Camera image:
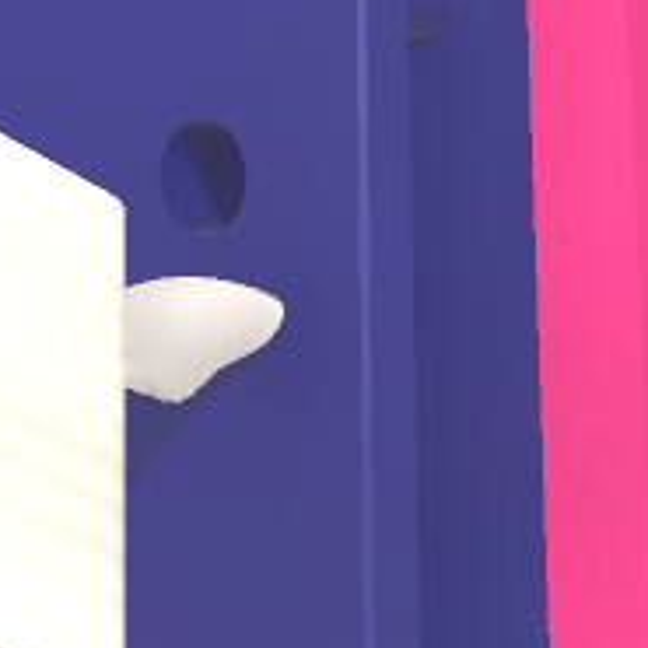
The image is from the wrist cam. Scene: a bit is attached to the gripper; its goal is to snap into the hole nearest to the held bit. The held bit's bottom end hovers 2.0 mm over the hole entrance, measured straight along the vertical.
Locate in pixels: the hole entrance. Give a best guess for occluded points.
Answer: [202, 176]

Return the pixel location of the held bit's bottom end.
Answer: [243, 327]

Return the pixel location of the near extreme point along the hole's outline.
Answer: [245, 169]

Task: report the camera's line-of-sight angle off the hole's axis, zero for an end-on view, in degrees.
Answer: 38.9°

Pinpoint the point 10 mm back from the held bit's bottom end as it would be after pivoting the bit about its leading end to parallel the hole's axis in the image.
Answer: [130, 346]

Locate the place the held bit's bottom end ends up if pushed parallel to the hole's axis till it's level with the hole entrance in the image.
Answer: [263, 324]

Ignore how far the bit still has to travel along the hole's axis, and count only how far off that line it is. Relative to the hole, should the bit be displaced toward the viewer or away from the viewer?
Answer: Away from the viewer
